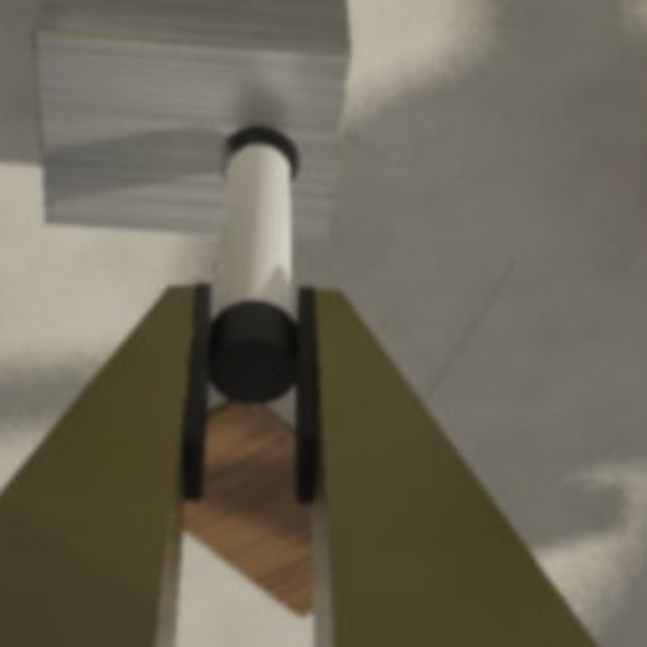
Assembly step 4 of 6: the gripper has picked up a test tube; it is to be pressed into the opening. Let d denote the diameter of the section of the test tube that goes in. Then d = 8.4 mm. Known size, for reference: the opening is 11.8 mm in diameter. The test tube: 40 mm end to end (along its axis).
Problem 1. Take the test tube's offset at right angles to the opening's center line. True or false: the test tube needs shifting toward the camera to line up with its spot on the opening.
False

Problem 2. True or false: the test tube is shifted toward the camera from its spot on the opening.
True
